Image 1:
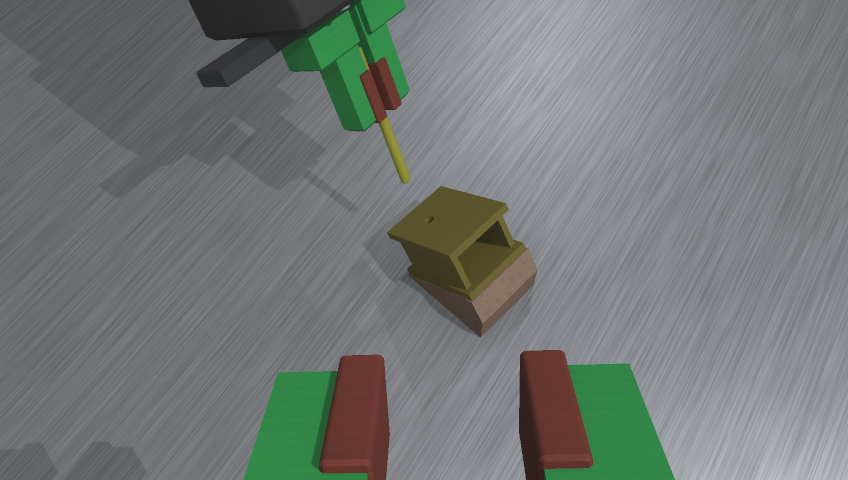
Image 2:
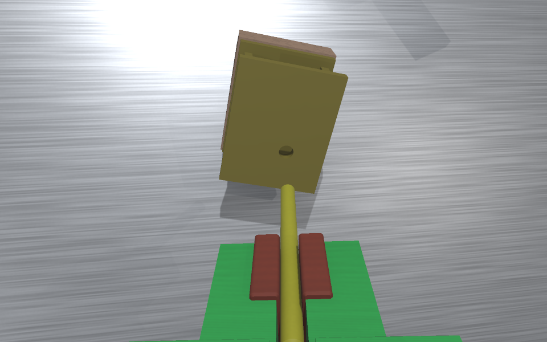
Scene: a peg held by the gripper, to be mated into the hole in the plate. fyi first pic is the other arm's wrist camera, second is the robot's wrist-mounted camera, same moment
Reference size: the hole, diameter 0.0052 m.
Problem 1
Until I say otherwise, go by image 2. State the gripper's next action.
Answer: Swing the peg's tail end 3° right and 4° farther from the camera, pivoting on its leading end. Shift the peg 1.7 mm right and 2.8 mm closer to the camera. Then guide it straight in.

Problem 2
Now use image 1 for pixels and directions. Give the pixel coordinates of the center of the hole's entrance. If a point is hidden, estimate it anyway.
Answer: [428, 220]

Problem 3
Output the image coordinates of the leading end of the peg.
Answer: [406, 181]

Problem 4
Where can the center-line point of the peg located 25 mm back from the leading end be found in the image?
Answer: [387, 132]

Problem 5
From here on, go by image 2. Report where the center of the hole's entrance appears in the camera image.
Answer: [286, 152]

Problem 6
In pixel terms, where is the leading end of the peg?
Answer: [287, 189]

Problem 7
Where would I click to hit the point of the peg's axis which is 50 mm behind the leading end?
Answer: [291, 300]

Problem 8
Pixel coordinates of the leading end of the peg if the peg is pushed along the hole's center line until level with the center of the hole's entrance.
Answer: [282, 159]

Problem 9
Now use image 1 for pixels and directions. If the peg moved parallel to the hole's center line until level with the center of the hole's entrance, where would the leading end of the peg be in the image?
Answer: [425, 217]
